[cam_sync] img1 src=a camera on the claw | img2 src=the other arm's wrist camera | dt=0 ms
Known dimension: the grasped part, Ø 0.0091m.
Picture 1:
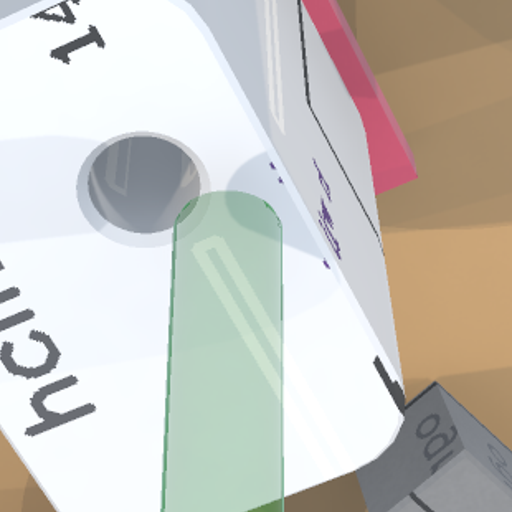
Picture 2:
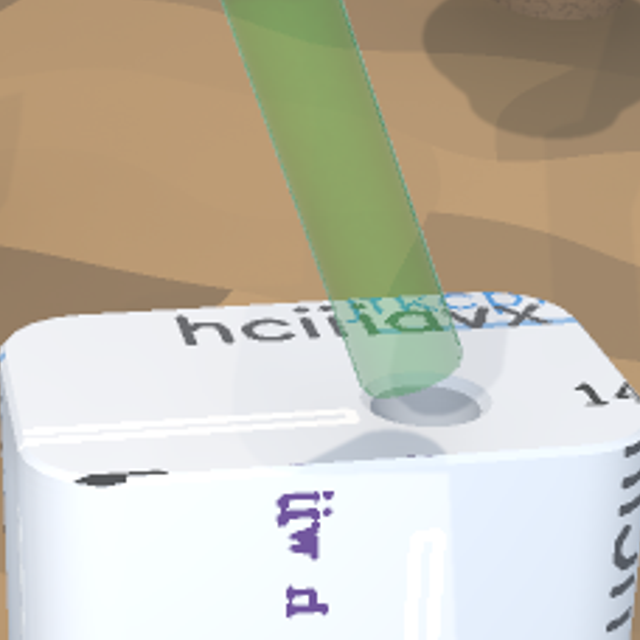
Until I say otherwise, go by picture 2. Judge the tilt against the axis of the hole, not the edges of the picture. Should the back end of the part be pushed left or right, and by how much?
Right, 21°

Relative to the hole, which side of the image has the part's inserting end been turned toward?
Right

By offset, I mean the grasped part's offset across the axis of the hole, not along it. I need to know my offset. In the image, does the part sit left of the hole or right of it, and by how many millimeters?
Left of it, 1.1 mm

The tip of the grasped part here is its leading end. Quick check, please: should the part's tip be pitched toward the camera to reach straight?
No

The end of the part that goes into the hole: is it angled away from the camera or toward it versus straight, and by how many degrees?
Toward the camera, 5°

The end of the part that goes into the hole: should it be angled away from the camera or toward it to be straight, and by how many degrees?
Away from the camera, 5°

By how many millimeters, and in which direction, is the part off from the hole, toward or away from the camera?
7.2 mm toward the camera
